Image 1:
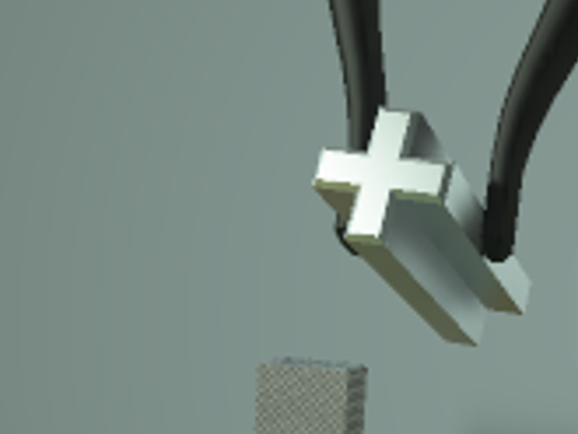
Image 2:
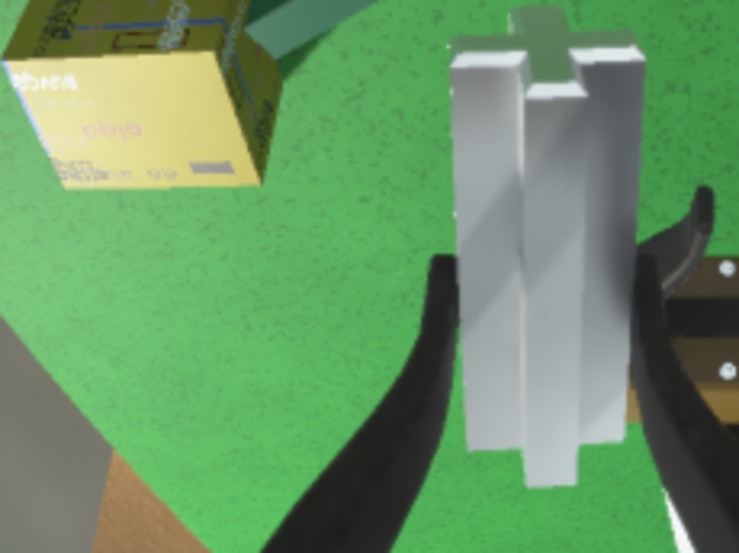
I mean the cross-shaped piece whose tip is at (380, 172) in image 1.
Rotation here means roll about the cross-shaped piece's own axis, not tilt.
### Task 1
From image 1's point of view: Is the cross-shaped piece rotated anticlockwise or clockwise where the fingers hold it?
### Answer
Clockwise

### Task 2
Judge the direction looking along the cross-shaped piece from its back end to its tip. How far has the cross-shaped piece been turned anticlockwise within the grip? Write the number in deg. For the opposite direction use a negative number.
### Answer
5.7
